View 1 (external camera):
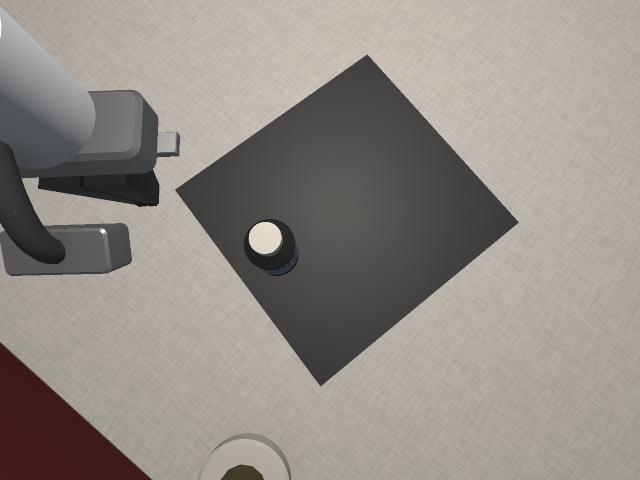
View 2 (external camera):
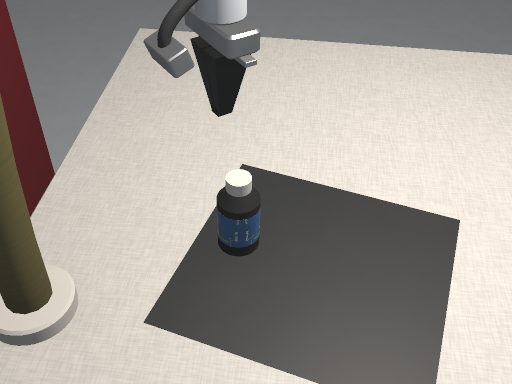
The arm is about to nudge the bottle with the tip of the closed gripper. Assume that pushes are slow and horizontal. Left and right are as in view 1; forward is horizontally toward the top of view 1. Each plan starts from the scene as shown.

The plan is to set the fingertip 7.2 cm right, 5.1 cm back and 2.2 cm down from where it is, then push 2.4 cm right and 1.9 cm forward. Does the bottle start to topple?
Yes

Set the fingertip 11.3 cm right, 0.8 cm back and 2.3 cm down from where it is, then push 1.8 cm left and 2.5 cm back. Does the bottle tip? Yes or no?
Yes

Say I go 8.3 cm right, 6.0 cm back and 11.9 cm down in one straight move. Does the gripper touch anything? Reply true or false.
true

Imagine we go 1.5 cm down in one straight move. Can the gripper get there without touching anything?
Yes
